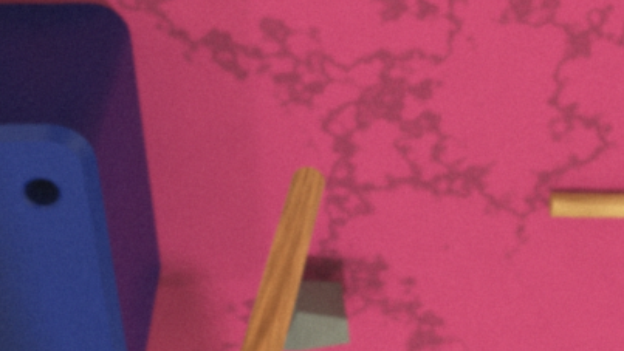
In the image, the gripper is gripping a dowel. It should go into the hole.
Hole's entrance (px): (41, 194)
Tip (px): (308, 180)
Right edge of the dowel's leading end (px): (324, 184)
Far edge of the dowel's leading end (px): (304, 194)
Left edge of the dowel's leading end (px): (292, 177)
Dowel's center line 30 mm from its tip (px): (270, 320)
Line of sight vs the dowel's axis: 33°
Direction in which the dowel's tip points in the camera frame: [0.01, -0.48, 0.88]
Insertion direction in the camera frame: [-0.10, -0.55, 0.83]
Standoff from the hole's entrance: 14 mm
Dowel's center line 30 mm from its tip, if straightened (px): (303, 336)
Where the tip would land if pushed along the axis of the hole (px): (310, 123)
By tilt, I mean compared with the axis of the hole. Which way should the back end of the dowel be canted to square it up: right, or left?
It should be canted right.
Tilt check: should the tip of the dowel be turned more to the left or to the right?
left
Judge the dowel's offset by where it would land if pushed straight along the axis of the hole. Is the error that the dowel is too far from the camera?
No
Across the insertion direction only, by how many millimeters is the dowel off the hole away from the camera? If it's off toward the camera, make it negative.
-20 mm
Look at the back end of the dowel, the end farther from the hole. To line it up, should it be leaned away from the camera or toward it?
Away
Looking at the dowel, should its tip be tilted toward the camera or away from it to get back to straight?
toward
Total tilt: 8°
